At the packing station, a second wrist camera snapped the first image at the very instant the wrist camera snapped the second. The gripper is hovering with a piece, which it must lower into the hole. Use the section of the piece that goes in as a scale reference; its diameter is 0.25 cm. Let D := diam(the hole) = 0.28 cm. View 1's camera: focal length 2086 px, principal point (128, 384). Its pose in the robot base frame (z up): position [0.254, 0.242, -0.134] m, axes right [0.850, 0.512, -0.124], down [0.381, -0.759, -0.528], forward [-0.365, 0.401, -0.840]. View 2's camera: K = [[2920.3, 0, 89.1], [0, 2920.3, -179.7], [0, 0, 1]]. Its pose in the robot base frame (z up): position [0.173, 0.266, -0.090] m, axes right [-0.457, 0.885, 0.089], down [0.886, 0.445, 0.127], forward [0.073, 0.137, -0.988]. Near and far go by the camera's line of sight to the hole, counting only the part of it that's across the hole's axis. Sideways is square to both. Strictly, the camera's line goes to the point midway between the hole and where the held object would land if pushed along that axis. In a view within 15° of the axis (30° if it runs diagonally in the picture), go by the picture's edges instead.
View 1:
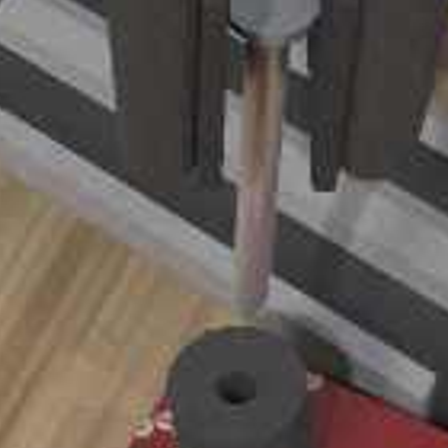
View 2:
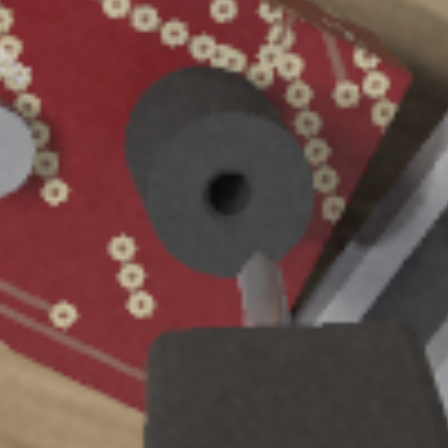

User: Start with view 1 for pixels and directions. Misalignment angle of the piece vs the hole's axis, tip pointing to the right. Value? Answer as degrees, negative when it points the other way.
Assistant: -6
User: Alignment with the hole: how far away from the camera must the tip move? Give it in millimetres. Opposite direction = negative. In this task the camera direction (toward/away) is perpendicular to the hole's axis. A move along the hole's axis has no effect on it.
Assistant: -0.3
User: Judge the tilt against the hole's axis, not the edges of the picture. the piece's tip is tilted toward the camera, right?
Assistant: no
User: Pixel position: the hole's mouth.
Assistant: (236, 384)
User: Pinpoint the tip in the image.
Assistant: (248, 318)
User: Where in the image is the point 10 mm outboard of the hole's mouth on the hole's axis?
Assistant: (225, 310)
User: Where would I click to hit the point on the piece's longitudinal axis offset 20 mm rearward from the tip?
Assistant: (259, 170)
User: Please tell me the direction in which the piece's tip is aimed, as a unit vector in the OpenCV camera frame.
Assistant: [0.02, 0.44, 0.90]
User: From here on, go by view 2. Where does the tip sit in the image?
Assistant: (258, 253)
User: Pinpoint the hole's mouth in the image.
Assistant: (231, 195)
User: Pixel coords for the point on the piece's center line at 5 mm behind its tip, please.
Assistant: (262, 286)
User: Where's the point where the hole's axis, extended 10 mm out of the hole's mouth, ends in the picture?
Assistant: (254, 237)
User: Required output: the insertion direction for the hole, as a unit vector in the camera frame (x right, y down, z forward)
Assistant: [-0.09, -0.13, 0.99]
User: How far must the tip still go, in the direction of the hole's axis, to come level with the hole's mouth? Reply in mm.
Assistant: 8.1 mm
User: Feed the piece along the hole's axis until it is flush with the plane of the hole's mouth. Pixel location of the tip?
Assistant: (239, 218)
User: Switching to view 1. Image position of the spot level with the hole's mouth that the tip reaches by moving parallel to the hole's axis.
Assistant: (256, 378)
